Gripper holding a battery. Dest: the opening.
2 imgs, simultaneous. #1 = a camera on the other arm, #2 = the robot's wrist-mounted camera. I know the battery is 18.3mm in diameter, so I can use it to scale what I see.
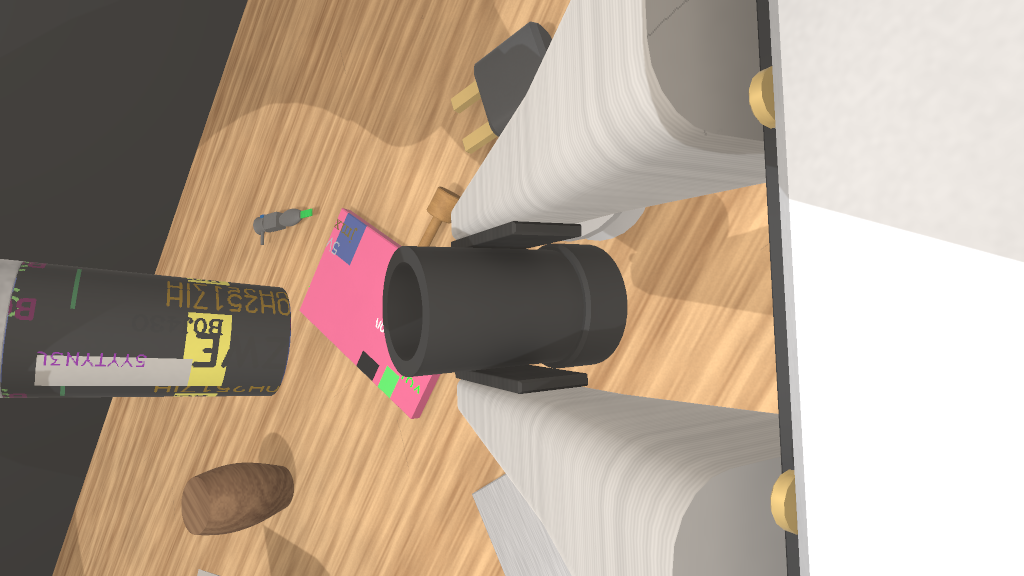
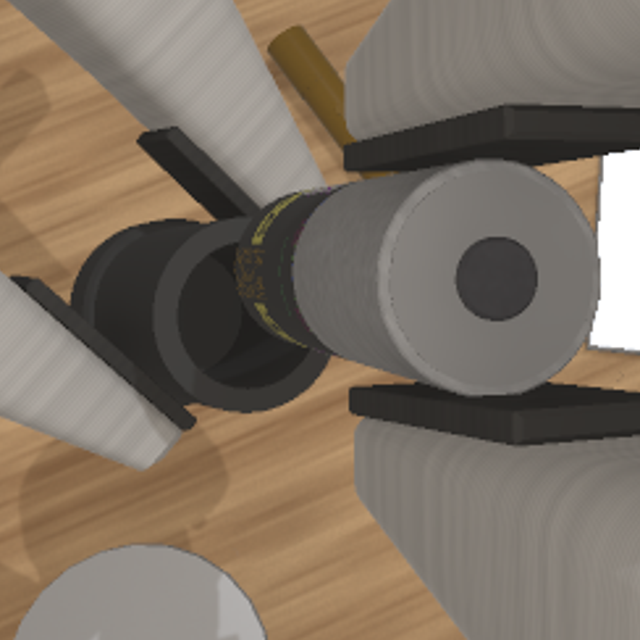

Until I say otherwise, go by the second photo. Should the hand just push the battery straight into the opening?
No. Tilt the battery's rear end 8° away from the viewer, pivoting on its tip. Shift the battery 5.8 mm toward the bottom of the picture. Then guide it straight in.
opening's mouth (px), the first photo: [403, 311]
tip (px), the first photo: [277, 341]
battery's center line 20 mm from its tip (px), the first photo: [135, 334]
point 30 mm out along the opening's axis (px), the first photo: [235, 317]
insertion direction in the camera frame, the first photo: [0.85, -0.01, 0.52]
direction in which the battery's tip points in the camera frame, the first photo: [0.80, 0.11, 0.59]
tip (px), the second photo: [311, 267]
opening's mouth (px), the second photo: [249, 314]
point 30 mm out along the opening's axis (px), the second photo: [331, 317]
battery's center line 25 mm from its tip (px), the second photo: [363, 270]
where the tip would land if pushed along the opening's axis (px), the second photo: [248, 270]
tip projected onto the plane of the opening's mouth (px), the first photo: [411, 333]
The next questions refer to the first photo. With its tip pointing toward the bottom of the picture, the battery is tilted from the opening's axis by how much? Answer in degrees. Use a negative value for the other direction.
7
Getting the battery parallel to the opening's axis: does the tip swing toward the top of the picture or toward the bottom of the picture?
up
